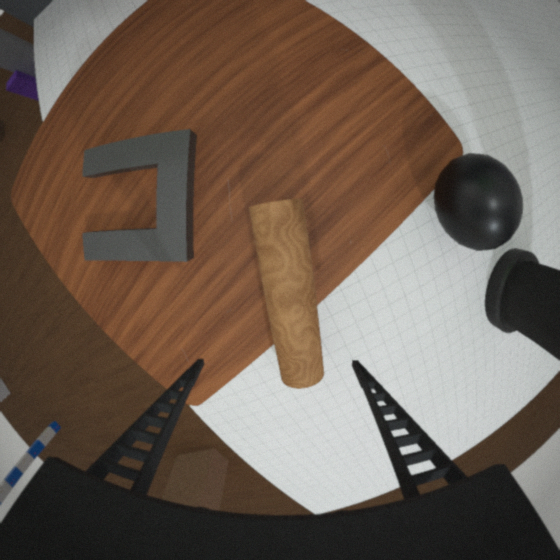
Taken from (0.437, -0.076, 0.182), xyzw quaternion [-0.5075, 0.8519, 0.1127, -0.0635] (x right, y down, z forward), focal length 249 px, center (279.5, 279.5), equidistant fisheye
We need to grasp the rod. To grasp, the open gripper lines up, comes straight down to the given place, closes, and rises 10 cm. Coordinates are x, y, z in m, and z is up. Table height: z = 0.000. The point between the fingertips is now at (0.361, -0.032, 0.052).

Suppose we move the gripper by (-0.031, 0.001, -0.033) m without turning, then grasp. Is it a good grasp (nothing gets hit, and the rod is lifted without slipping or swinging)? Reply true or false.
true
